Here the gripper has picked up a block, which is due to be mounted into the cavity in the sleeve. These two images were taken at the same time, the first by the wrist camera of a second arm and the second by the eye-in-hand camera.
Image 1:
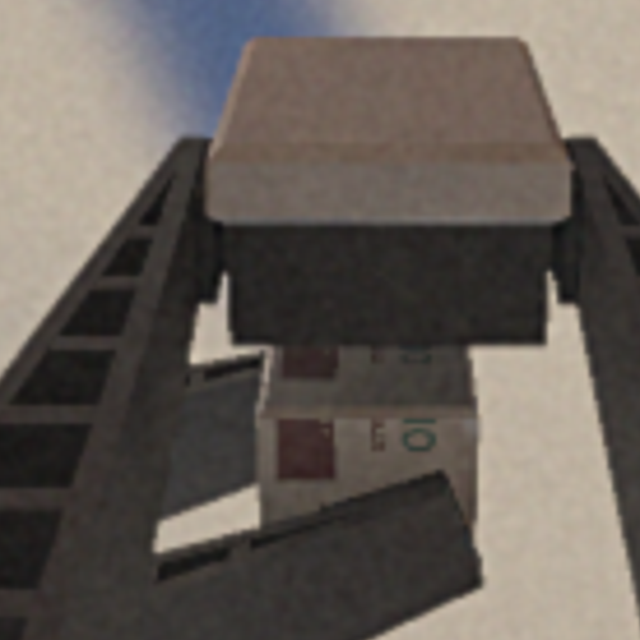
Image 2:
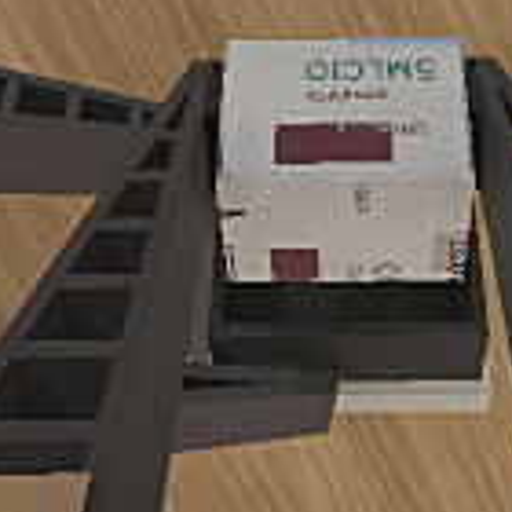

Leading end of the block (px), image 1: [368, 343]
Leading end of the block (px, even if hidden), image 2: [344, 212]
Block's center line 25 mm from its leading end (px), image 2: [344, 104]

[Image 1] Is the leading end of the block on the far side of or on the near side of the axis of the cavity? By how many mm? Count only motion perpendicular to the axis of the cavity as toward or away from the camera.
0 mm
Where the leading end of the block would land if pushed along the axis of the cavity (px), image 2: [345, 250]
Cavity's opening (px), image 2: [346, 238]
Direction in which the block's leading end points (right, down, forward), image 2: [0.01, 0.68, 0.73]

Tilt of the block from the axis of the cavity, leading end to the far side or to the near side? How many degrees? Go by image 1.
0°
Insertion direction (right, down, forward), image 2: [0.01, 0.68, 0.73]
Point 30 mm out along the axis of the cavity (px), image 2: [345, 117]
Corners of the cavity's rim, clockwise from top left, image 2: [232, 165], [458, 162], [475, 321], [221, 323]
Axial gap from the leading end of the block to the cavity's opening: 10 mm
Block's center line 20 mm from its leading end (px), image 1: [368, 479]
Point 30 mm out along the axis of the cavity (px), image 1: [386, 475]
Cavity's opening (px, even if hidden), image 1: [387, 267]
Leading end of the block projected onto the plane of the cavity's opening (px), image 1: [368, 268]

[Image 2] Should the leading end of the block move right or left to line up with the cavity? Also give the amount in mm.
0 mm

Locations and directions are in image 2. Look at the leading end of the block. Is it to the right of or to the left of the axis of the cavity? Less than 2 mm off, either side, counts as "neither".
neither
